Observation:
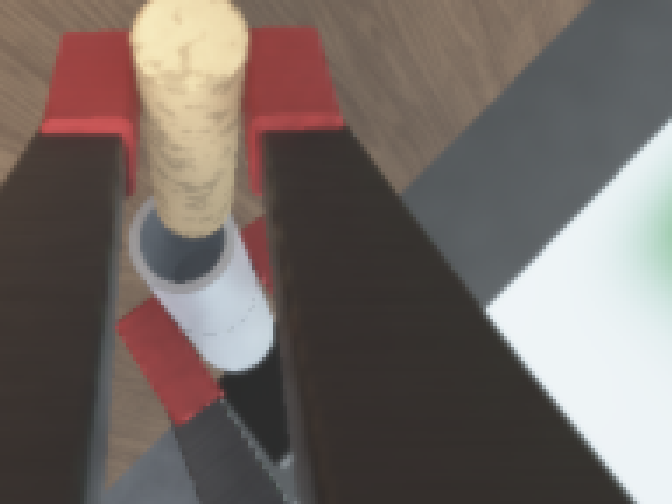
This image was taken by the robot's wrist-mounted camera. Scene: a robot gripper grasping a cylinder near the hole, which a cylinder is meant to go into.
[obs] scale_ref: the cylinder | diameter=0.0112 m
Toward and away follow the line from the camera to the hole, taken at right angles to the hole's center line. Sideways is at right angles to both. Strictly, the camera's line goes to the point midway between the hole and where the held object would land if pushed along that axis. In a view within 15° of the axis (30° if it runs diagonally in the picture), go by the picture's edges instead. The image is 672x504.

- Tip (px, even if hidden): (193, 199)
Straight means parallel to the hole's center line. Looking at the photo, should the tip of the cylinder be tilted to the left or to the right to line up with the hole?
To the right.
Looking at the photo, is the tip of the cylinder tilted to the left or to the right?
To the left.
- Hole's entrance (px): (182, 238)
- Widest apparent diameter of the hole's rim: 89 px
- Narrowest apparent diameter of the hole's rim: 85 px
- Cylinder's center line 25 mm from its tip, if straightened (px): (163, 138)
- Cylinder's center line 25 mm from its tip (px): (192, 145)
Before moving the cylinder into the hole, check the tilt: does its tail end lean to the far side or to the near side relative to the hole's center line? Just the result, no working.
Near side
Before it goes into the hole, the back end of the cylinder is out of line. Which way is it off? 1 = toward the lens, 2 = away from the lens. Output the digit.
1
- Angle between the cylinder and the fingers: 52°
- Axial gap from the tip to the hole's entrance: 0.9 mm
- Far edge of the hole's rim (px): (162, 200)
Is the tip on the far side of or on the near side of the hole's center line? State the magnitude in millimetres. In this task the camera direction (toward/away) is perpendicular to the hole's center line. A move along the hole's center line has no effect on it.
3.9 mm to the far side
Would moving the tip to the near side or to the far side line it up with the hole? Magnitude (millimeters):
3.9 mm to the near side
